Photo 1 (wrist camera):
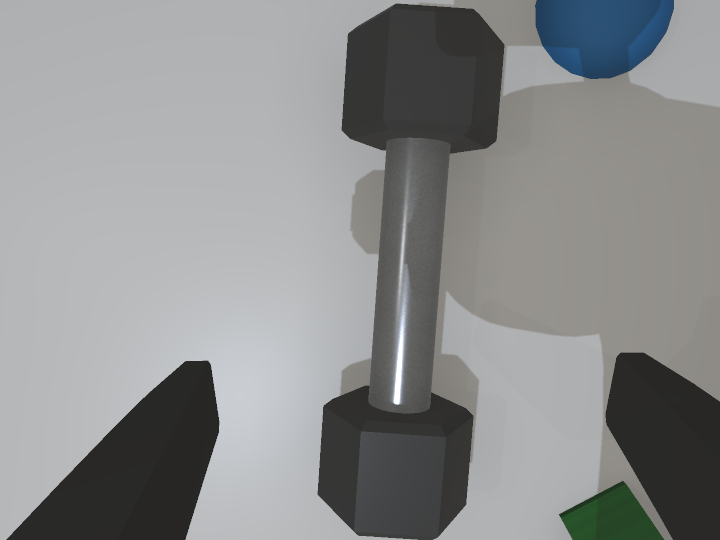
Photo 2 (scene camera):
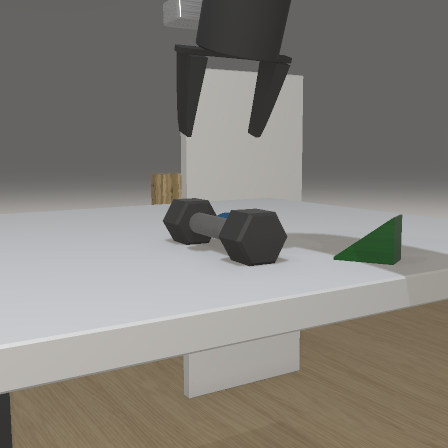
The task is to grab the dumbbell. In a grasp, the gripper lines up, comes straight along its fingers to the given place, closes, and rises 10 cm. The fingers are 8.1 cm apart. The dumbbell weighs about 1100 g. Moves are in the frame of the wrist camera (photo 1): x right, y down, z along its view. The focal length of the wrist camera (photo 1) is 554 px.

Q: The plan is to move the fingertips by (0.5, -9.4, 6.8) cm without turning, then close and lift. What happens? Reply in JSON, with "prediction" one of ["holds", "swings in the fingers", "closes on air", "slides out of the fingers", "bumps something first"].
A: {"prediction": "slides out of the fingers"}
